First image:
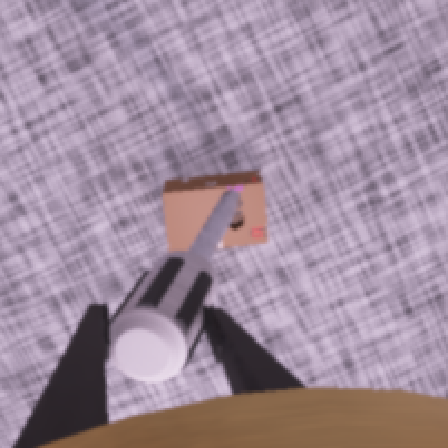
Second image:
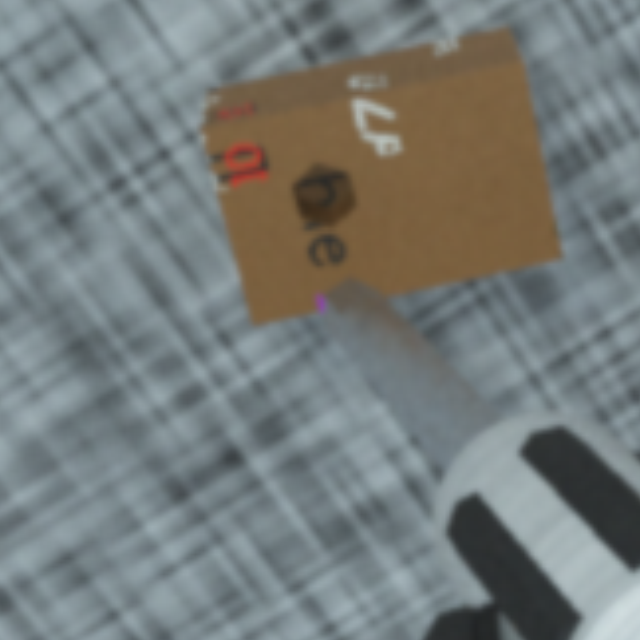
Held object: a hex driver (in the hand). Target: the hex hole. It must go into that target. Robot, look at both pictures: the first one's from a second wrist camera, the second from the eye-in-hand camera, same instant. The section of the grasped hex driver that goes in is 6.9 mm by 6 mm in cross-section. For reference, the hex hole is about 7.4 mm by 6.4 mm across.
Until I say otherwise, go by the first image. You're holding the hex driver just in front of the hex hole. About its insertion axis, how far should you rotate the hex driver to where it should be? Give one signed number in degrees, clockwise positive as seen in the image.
-10°

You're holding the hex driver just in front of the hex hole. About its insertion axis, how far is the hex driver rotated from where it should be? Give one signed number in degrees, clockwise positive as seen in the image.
+10°

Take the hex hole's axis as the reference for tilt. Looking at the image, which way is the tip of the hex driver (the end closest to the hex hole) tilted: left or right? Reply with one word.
right

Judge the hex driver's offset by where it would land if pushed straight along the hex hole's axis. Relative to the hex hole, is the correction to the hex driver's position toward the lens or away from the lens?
Away from the lens
